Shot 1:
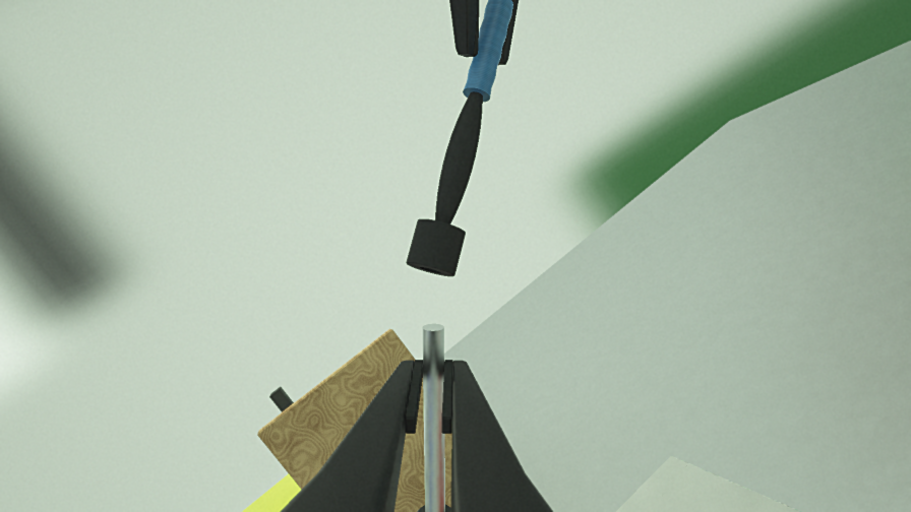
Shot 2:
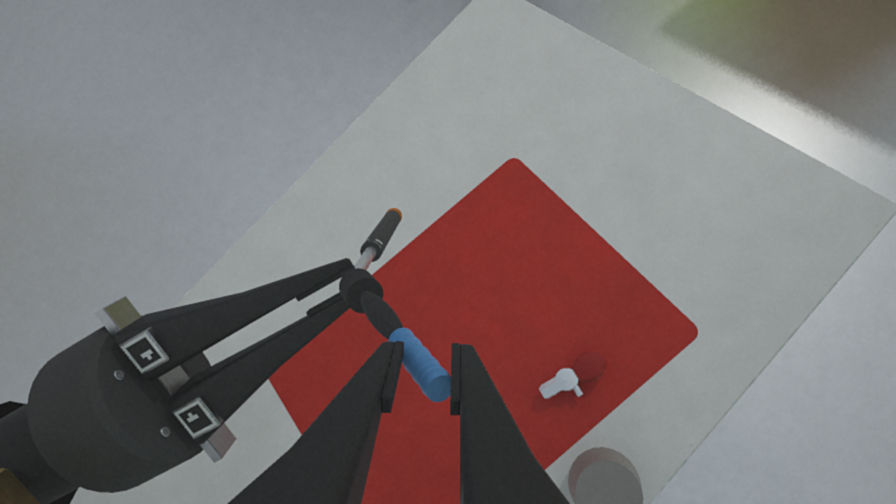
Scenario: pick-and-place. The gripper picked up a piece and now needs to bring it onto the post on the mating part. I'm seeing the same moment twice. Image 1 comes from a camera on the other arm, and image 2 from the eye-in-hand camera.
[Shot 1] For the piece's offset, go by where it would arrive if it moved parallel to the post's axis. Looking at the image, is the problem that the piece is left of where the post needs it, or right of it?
It's left of it.
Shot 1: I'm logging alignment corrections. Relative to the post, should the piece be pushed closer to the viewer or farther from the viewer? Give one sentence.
It should be pushed closer to the viewer.
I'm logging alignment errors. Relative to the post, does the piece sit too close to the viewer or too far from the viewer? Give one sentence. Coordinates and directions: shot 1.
It sits too far from the viewer.
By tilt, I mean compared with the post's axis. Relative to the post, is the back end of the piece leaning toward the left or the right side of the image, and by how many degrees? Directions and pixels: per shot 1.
Toward the right side, 15.3 degrees
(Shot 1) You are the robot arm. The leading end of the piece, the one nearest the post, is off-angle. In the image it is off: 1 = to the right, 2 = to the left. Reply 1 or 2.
2
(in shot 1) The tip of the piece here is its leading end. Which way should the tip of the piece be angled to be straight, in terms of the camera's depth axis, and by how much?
Away from the camera, 20.2°
